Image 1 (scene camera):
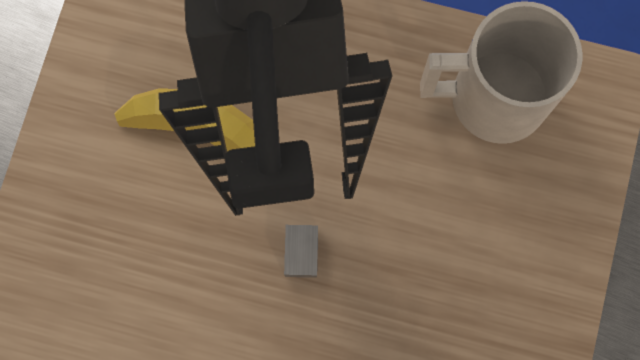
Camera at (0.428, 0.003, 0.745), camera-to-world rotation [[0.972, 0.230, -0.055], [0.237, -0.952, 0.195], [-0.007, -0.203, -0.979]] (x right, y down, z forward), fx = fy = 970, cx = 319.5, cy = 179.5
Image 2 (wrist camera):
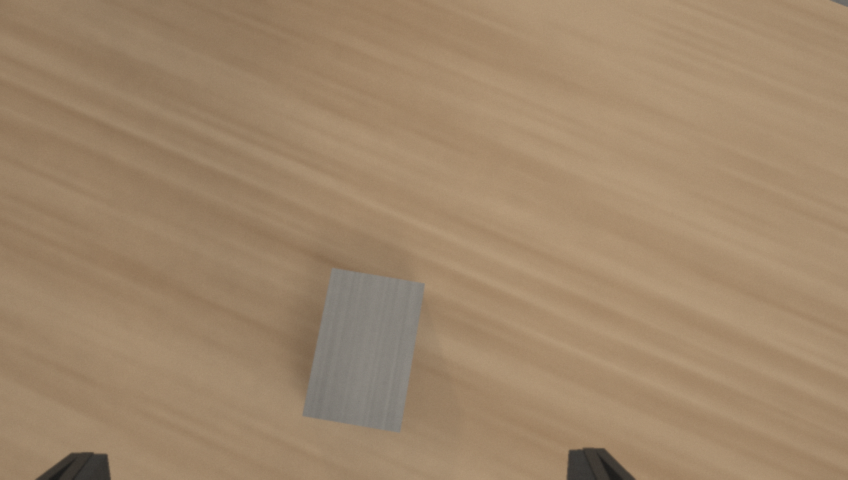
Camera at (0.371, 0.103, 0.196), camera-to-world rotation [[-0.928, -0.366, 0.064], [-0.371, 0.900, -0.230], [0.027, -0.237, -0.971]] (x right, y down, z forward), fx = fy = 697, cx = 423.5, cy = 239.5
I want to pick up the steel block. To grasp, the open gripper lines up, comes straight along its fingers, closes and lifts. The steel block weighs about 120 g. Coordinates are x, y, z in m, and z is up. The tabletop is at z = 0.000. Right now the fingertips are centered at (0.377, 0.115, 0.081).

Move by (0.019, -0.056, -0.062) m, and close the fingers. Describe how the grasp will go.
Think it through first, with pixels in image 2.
Open fingertips: (243, 215) and (513, 215)
Their height above the table: 0.019 m
Way in: clear.
Between the pads: nothing. They close 0.009 m to the side of it.
Answer: The fingers miss it, and close on air.
